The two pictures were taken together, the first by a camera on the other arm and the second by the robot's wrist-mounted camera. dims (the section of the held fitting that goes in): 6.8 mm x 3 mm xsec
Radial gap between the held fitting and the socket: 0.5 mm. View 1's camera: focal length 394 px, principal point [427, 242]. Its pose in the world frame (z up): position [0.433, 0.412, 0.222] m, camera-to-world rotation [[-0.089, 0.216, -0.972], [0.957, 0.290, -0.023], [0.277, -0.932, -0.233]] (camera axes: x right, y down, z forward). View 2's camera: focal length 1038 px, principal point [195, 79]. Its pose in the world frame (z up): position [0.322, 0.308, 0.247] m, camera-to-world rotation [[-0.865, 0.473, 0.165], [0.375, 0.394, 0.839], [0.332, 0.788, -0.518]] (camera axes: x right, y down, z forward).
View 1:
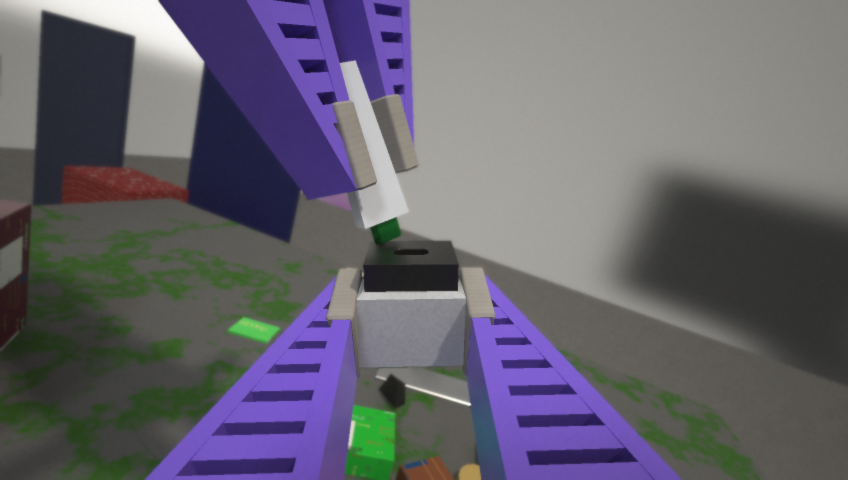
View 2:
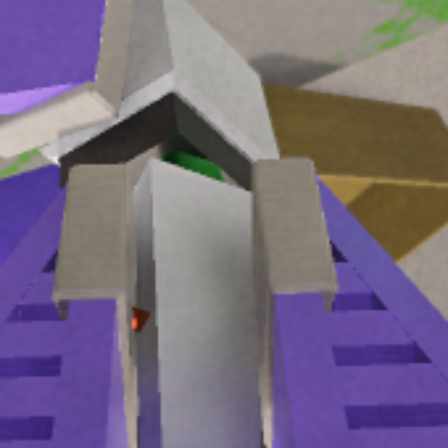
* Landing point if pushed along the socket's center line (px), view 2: [190, 161]
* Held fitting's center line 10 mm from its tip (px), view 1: [376, 198]
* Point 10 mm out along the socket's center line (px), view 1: [410, 207]
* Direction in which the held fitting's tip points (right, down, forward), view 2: [-0.02, -0.51, 0.86]
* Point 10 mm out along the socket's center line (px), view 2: [183, 287]
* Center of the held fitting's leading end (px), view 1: [388, 239]
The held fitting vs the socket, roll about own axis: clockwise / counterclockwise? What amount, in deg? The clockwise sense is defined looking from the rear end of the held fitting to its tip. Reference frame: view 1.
30 deg counterclockwise
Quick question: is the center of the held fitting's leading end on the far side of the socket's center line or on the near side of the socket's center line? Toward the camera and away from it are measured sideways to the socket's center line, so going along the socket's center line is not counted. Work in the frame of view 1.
Far side
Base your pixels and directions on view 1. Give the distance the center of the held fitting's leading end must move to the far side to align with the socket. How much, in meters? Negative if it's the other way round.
-0.0062
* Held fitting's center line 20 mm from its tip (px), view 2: [196, 303]
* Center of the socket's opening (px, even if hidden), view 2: [172, 209]
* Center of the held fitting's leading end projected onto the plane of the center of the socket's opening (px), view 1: [388, 243]
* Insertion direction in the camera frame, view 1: [-0.01, 0.95, 0.32]
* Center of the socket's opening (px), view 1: [411, 251]
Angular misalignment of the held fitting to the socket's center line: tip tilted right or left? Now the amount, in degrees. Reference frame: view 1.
15 deg right
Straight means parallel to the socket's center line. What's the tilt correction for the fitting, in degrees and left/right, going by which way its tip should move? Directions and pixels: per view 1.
15° left
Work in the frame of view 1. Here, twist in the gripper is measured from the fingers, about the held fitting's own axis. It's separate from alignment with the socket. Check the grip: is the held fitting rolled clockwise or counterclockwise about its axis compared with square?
Clockwise
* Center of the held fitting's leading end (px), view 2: [191, 167]
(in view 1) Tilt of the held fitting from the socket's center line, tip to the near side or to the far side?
Near side
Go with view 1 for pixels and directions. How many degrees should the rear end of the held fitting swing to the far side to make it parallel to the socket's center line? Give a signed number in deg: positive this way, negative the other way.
-4
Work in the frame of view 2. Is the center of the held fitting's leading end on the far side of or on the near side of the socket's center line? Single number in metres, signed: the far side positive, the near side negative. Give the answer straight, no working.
-0.0075
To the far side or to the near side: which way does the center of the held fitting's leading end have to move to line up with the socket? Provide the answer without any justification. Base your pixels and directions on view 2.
Far side
